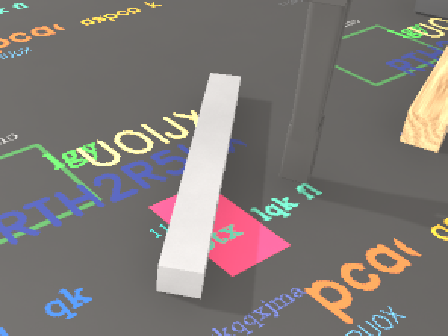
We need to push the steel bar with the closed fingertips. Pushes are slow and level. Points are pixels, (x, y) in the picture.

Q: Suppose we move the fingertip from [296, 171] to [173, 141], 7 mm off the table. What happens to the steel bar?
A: It slides, and turns counterclockwise by about 20° (seen from above).
